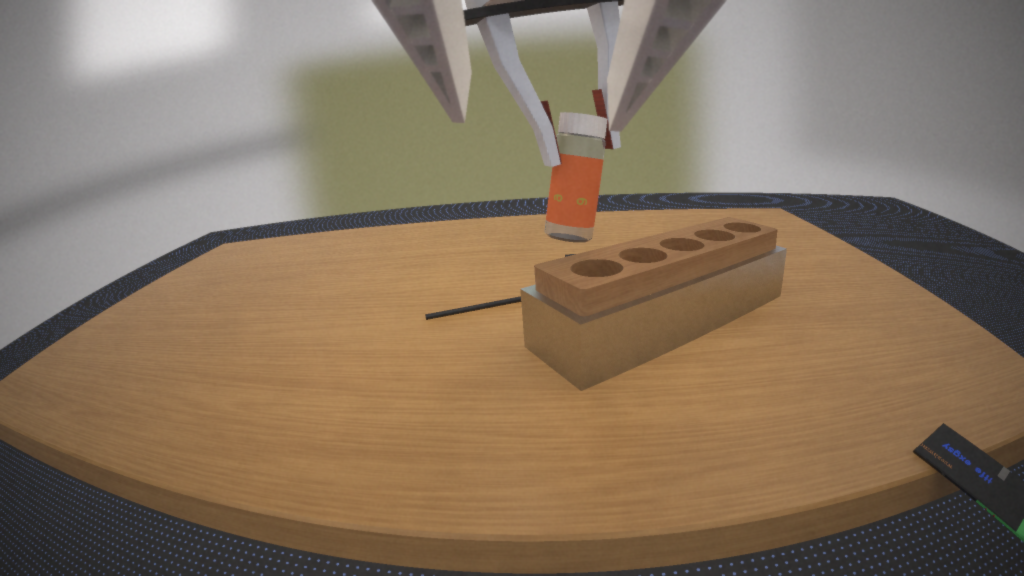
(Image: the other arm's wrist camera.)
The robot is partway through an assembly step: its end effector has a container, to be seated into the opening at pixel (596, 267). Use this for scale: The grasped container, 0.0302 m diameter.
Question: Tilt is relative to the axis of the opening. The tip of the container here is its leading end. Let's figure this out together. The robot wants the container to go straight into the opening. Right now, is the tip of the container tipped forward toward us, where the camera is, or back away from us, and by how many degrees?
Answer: Forward toward us, 5 degrees.
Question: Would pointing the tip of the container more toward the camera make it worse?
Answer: Yes
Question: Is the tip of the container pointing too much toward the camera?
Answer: Yes
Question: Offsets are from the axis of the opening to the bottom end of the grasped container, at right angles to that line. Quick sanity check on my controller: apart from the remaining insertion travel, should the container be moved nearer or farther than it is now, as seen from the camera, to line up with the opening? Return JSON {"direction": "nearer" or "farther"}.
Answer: {"direction": "nearer"}
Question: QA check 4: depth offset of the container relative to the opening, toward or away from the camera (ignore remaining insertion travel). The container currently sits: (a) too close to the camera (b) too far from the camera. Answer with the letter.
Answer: b
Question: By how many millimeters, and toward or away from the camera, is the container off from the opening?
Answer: 6.2 mm away from the camera.
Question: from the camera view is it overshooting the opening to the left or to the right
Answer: to the left
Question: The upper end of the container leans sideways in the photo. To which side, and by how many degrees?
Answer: Right, 10°
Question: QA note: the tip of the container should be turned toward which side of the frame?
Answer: Right
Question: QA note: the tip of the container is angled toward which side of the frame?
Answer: Left
